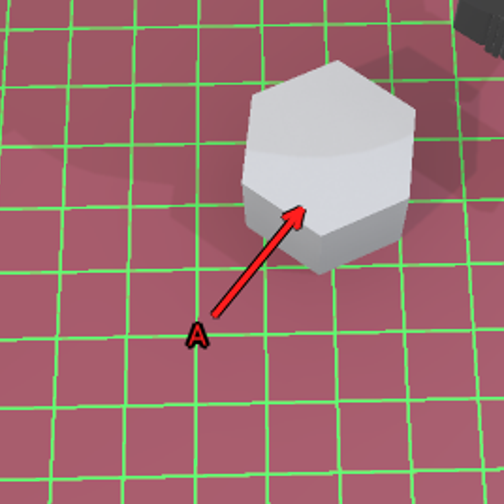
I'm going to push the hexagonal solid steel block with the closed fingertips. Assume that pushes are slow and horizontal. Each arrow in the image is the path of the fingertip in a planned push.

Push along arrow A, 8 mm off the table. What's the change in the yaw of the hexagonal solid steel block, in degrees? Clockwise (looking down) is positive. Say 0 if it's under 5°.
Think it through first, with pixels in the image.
The push goes from [215, 314] to [300, 210].
In the image, it goes mostly up.
The center of mass is at [328, 169]. Projected to the push's height, it's at [327, 177].
The push's line passes through the center of mass.
Pushing up, through the center of mass, slides it with almost no turn.
Answer: 0
